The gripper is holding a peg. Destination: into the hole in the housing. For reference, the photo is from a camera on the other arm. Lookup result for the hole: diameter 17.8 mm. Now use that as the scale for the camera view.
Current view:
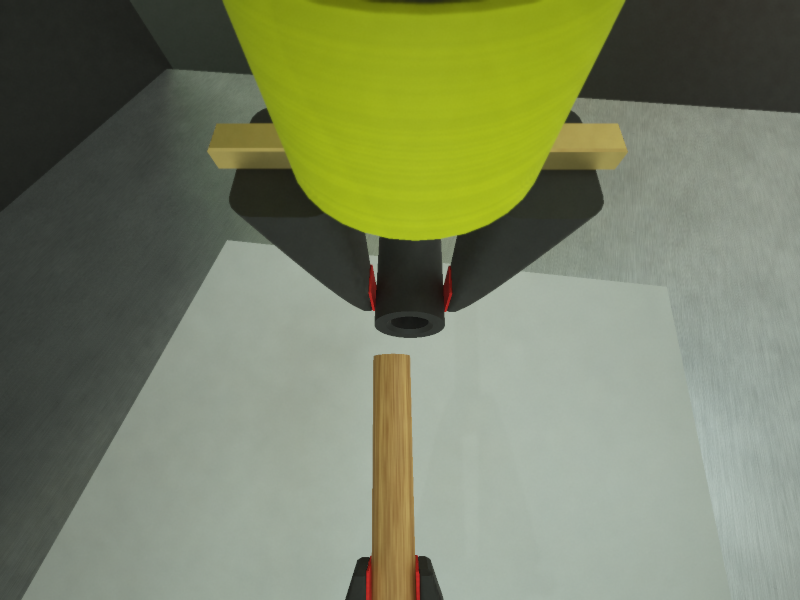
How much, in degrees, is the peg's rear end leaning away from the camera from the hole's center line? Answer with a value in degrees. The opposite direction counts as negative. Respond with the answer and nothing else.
9
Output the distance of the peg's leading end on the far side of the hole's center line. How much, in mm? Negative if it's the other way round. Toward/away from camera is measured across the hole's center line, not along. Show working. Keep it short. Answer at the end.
Leading end at [391, 356], hole at [409, 325]
Gap along the axis ≈ 13.4 mm
Pushed straight in, it lands at [392, 328]
Its miss has a component of 3.2 px farther from the camera
Scale that way ≈ 0.79 px/mm
Offset = 3.2 / 0.79 = 4.1 mm
So: 4.1
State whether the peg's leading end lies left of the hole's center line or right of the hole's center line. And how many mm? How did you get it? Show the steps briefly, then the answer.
Leading end at [391, 356], hole at [409, 325]
Gap along the axis ≈ 13.4 mm
Pushed straight in, it lands at [392, 328]
Its miss has a component of 16.9 px left
Scale that way ≈ 2.14 px/mm
Offset = 16.9 / 2.14 = 7.9 mm
So: 7.9 mm left
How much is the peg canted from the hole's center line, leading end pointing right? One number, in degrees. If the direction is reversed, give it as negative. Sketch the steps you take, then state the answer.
Leading end at [391, 356]
50 mm back along its center line: [392, 478]
If it were straight, that would be at [387, 481]
The difference has a component of 4.4 px right
At about 2.51 px/mm, that's 4.4 / 2.51 = 1.8 mm
Its rear end leans asin(1.8 / 50) = 2° that way, so its leading end points left
So: -2
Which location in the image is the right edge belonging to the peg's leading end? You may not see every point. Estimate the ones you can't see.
[410, 356]
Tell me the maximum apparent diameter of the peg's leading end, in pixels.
37
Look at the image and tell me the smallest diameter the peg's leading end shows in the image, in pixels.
5
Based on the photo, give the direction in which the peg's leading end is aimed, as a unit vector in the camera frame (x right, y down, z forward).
[-0.02, -0.96, 0.30]
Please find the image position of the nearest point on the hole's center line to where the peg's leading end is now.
[409, 353]
